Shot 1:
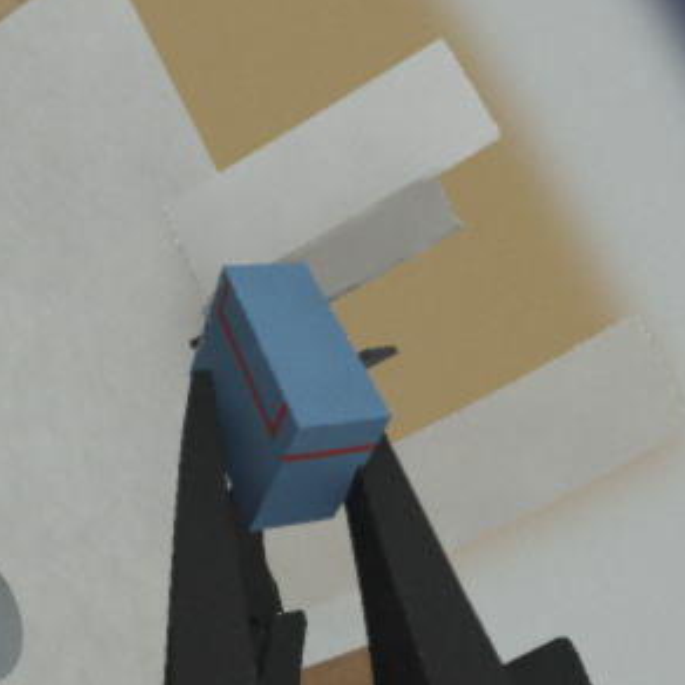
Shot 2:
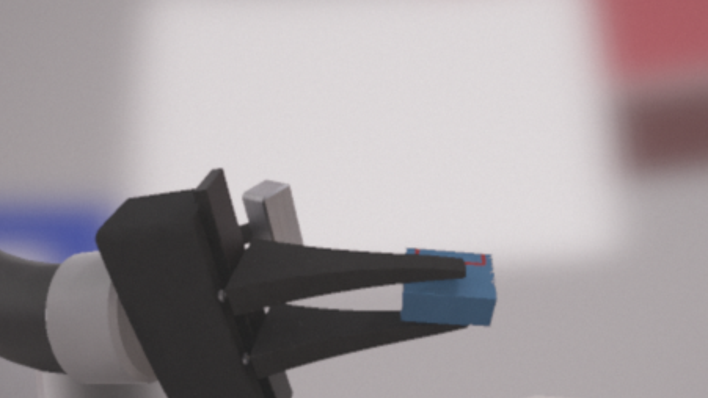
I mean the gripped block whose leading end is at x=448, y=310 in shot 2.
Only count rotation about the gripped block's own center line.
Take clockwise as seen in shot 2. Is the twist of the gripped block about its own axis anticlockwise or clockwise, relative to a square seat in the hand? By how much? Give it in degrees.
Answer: clockwise, 12°
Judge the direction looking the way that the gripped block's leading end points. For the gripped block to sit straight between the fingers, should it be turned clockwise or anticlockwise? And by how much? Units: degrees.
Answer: clockwise, 12°
